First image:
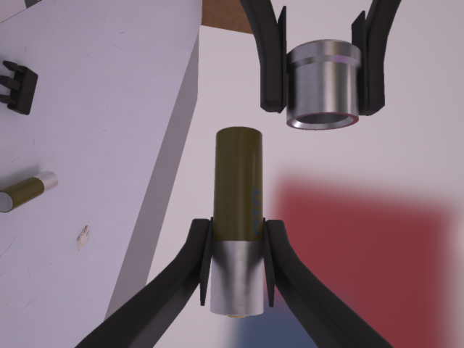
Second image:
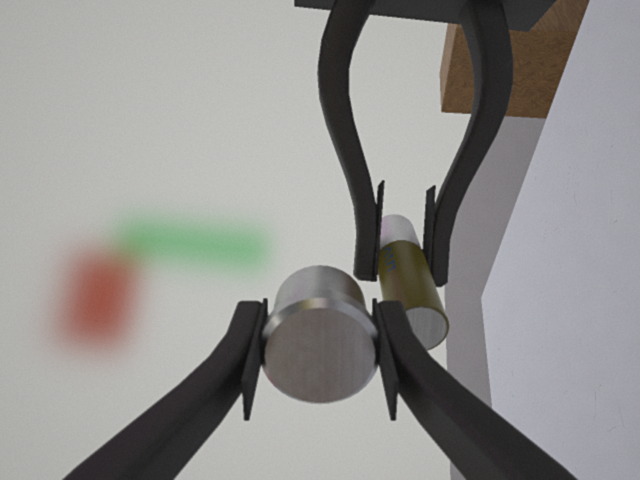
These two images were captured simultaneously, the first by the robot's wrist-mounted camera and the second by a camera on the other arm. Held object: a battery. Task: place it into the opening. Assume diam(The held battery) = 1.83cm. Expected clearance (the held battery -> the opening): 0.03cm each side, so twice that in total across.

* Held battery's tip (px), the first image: (239, 134)
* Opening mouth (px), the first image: (321, 122)
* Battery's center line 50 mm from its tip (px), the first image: (237, 266)
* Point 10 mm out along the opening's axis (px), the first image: (321, 148)
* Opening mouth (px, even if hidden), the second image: (319, 307)
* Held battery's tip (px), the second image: (419, 329)
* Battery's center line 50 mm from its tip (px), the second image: (397, 250)
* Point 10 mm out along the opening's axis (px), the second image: (319, 292)
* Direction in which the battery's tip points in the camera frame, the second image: [-0.02, 0.46, -0.89]
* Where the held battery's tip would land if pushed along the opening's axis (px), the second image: (421, 336)
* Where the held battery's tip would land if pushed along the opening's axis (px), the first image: (239, 125)
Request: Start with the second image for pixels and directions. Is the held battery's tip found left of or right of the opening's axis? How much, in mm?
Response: Right, 27 mm
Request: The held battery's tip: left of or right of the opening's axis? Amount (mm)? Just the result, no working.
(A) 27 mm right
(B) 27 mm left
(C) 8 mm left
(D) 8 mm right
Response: A
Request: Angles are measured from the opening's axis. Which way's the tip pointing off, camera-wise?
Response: Away from the camera.
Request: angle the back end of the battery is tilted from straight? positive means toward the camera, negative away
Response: +9°
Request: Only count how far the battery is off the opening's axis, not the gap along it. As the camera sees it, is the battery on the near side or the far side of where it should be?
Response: the far side
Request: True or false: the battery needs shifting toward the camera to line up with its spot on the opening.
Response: True
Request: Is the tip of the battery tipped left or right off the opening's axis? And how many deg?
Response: Left, 3°
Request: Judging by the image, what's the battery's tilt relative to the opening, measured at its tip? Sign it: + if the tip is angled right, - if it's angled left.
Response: -3°
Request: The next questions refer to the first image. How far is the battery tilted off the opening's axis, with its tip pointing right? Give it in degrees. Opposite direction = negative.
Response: -1
